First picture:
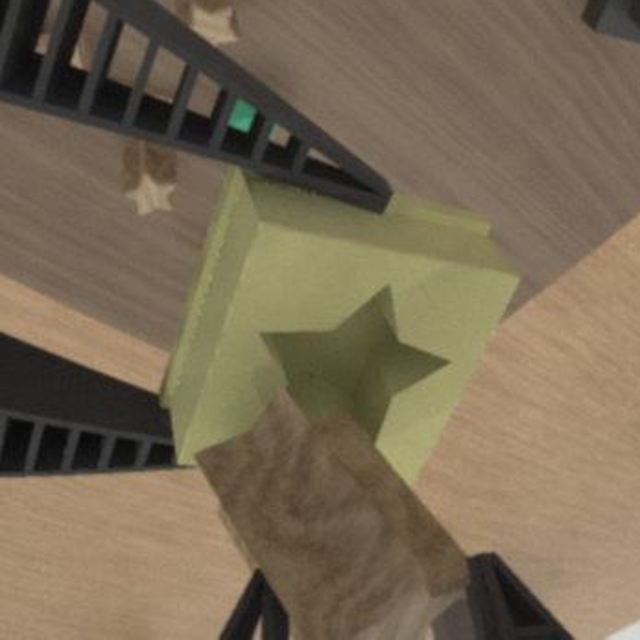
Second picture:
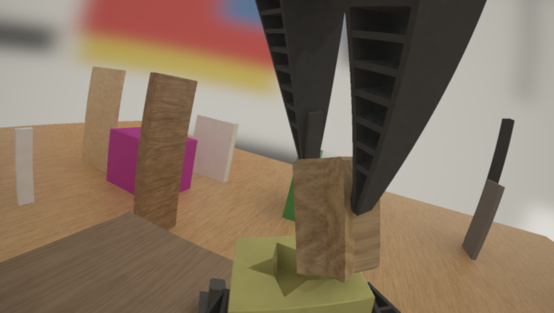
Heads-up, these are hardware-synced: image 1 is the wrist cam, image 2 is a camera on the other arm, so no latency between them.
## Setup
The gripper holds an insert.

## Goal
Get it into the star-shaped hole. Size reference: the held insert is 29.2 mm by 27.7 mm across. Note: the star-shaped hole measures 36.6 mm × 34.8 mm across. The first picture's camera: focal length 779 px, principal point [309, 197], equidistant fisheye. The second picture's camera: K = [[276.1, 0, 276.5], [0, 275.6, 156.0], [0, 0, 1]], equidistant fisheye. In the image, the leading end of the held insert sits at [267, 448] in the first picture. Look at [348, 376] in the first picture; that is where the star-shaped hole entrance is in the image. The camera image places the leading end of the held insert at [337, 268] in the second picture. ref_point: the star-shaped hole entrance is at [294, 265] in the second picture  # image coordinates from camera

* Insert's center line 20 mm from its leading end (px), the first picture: [326, 533]
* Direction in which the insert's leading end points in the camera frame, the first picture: [-0.49, -0.46, 0.75]
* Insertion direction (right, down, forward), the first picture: [-0.22, -0.42, 0.88]
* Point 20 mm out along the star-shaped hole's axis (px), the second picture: [295, 221]
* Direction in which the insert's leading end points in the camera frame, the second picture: [0.05, 1.00, -0.05]
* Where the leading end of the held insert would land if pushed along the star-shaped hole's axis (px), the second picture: [335, 279]
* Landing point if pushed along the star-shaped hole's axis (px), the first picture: [262, 429]
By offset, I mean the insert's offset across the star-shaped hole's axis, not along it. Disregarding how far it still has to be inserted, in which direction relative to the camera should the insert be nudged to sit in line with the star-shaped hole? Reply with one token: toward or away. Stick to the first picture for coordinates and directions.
toward
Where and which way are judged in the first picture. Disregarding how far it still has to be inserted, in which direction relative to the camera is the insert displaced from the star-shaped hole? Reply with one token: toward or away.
away
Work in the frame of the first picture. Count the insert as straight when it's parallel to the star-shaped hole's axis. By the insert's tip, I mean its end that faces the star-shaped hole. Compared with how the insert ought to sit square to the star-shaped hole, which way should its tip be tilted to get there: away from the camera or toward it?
Away from the camera
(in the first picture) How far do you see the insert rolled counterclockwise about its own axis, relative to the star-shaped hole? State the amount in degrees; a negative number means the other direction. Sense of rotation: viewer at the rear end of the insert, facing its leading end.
+11.8
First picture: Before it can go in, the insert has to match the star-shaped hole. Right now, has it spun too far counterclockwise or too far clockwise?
counterclockwise
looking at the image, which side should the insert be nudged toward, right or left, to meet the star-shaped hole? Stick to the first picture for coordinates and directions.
right
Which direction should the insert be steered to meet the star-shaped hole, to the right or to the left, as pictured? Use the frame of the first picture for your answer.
It should be steered to the right.
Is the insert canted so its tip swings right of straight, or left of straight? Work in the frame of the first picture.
Left
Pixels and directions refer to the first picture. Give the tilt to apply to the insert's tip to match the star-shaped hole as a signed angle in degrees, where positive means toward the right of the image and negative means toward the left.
+14.3°
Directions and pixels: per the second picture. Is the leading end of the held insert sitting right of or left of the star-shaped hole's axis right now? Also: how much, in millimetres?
16.0 mm right
